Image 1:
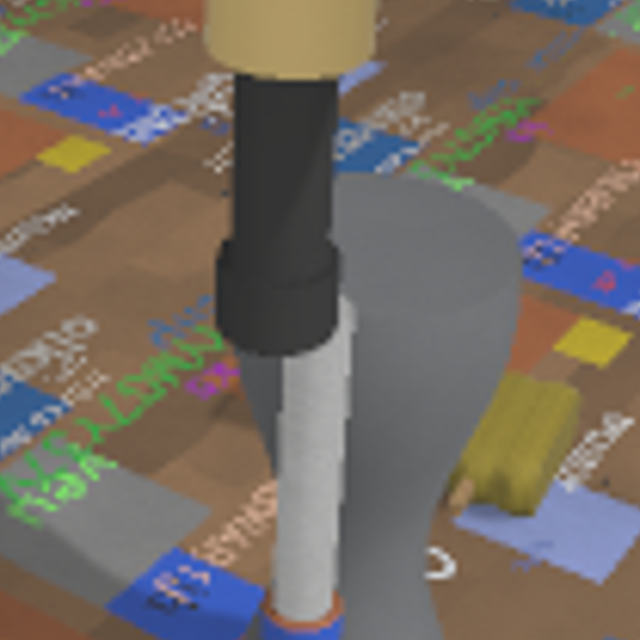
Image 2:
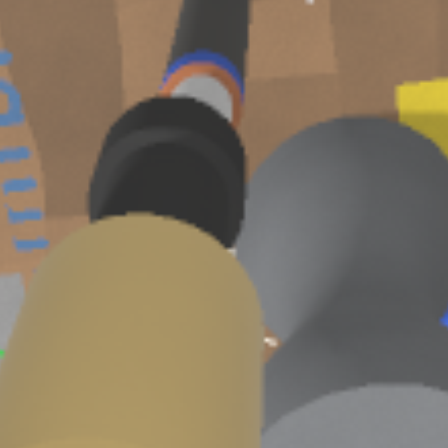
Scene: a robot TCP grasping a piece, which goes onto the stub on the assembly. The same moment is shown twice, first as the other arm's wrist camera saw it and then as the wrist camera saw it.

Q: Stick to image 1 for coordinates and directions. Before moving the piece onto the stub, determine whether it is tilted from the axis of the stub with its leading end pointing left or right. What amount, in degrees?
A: 0°
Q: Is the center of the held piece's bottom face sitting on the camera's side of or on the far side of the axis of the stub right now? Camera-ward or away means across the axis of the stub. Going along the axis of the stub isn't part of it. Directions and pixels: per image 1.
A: Camera's side
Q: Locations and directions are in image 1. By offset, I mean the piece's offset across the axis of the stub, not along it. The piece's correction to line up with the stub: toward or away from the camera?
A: Away
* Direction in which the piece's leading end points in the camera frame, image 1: [-0.06, 0.88, 0.47]
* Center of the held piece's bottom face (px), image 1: (276, 324)
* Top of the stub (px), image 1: (320, 308)
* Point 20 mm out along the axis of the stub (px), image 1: (328, 172)
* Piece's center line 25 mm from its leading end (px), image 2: (154, 268)
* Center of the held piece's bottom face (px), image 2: (172, 171)
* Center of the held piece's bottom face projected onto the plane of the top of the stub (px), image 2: (173, 165)
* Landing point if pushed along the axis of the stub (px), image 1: (275, 337)
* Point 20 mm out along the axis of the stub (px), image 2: (164, 332)
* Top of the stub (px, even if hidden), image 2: (177, 251)
